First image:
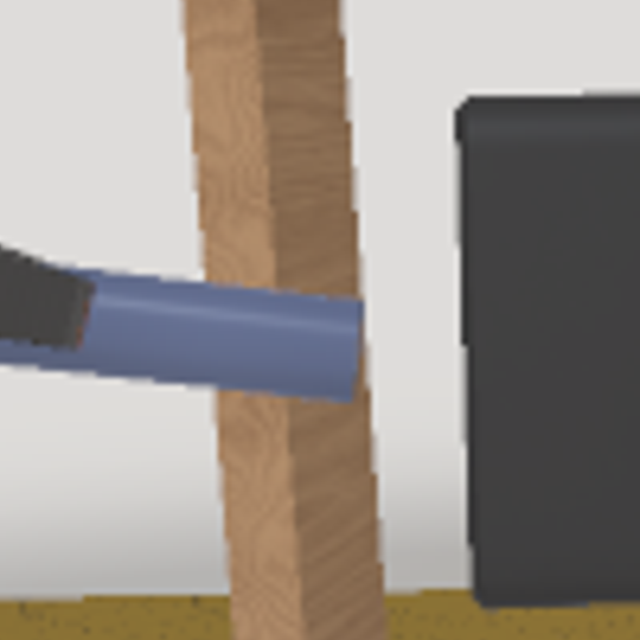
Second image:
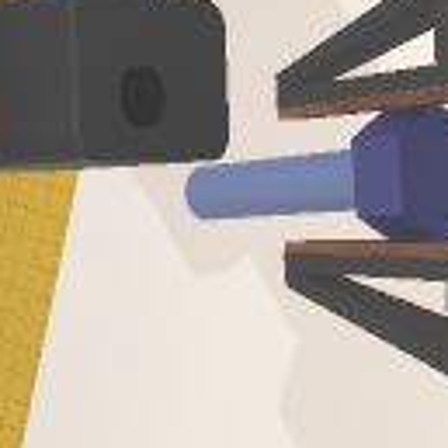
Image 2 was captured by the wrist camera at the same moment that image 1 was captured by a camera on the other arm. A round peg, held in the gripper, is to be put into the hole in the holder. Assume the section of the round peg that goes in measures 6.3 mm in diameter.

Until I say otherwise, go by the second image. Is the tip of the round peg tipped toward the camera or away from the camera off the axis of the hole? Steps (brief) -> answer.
If it were straight, the round peg would be seen about 49° from end-on
It's seen about 41° from end-on
Its tail end leans 49 - 41 = 8° toward the camera, so its tip points away from the camera
Final answer: away
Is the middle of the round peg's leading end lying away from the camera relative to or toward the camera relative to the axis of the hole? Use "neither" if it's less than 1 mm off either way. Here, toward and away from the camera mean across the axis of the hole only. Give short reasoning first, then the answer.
The second image: tip at (205, 193), hole at (143, 96)
The first image: tip at (358, 352), hole at (468, 307)
Let g be the gap along the axis, d the offset away from the second image's camera, and s the offset downward in the second image
s ≈ 11.6 mm
In the second image it looks 5.8 mm out along the axis: 0.73 g + 0.68 d - 0.04 s = 5.8
In the first image it looks 2.5 mm across the axis (down is positive): 1.0 d + 0.08 s = 2.5
Solving: g = 7.1 mm, d = 1.6 mm
Final answer: away
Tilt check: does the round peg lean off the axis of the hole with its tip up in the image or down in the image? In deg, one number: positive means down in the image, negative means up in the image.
2
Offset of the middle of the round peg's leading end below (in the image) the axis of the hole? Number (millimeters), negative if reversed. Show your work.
Tip at (205, 193), hole at (143, 96)
Gap along the axis ≈ 7.0 mm
Pushed straight in, it lands at (160, 195)
Its miss has a component of 99.2 px down in the image
Scale that way ≈ 8.58 px/mm
Offset = 99.2 / 8.58 = 11.6 mm
Final answer: 11.6
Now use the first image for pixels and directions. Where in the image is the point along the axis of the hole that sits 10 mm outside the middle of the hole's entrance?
(286, 312)
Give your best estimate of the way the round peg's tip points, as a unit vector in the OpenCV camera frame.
[0.99, 0.11, 0.12]
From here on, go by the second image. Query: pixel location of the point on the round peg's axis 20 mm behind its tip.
(332, 181)
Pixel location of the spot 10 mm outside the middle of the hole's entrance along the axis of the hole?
(208, 89)
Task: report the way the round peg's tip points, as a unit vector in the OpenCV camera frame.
[-0.71, 0.05, 0.70]
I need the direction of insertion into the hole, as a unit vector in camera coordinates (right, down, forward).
[-0.80, 0.03, 0.60]
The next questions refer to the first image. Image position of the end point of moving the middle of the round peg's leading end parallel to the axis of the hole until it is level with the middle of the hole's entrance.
(475, 349)
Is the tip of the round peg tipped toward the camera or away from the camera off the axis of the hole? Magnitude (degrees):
2° away
